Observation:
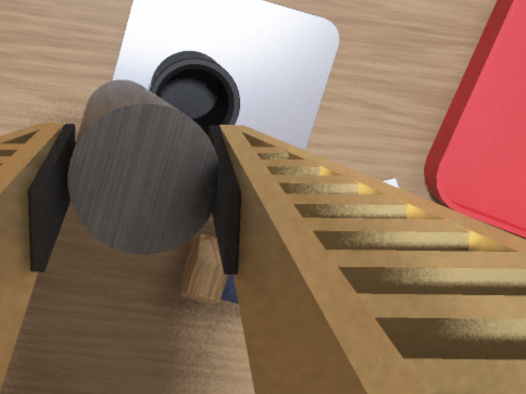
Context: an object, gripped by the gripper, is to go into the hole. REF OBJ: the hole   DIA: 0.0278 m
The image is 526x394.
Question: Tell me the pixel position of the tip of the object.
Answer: (121,116)
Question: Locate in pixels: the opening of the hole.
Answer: (194,104)
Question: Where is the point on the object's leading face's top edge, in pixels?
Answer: (121,79)
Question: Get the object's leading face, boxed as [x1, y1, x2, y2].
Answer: [84, 79, 157, 152]
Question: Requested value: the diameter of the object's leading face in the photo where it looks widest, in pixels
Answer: 74 px
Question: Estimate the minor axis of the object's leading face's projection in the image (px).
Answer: 73 px
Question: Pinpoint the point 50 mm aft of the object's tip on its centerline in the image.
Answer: (127,132)
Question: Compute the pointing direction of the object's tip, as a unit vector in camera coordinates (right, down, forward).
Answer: [-0.09, -0.09, 0.99]
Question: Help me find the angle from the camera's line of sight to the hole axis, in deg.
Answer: 8 degrees
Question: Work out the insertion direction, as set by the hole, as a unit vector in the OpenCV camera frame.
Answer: [0.00, -0.15, 0.99]
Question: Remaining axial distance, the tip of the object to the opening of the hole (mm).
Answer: Can't tell exactly when looking along the axis: probably 34 to 62 mm. A side view would help.
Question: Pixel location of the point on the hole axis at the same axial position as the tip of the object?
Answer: (200,119)
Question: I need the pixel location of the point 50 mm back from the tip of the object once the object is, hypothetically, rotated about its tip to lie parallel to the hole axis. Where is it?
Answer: (110,145)
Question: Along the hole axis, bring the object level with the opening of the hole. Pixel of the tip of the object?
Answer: (127,101)
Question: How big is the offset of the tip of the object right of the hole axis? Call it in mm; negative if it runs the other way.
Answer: -26.6
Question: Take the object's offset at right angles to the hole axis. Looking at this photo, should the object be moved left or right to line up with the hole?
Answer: It should be moved right.
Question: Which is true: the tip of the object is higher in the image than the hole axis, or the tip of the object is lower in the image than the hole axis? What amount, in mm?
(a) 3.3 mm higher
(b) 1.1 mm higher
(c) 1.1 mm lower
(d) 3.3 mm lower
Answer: b
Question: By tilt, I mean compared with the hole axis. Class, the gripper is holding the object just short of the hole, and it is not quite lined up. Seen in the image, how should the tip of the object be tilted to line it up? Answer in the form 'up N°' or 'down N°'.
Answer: up 4°
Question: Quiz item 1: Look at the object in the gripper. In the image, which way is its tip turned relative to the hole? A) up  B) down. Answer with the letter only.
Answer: B
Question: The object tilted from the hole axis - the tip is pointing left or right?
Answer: left
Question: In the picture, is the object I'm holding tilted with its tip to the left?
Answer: Yes
